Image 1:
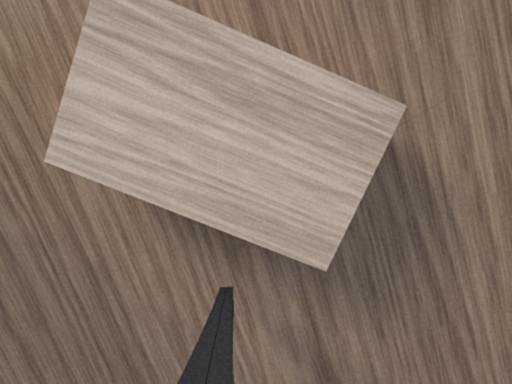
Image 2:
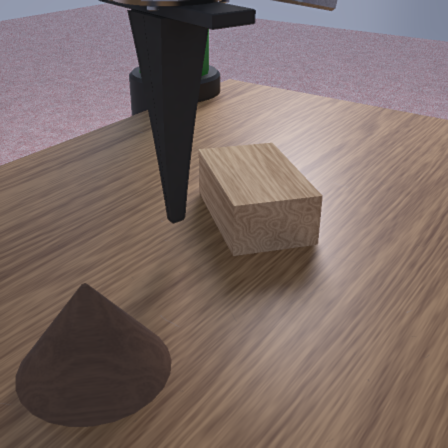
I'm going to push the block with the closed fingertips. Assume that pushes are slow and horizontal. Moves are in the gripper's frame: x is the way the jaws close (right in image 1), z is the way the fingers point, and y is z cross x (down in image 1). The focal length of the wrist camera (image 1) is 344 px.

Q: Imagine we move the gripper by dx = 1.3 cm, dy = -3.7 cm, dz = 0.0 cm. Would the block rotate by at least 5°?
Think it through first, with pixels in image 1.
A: The push goes from [227, 296] to [266, 188].
In image 1, it goes mostly up.
The center of mass is at [227, 131].
The push's line passes right of the center of mass.
Pushing up, right of the center of mass, turns it counterclockwise.
Answer: Yes.

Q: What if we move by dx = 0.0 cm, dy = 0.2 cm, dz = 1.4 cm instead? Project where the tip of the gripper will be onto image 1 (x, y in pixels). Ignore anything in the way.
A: [230, 282]
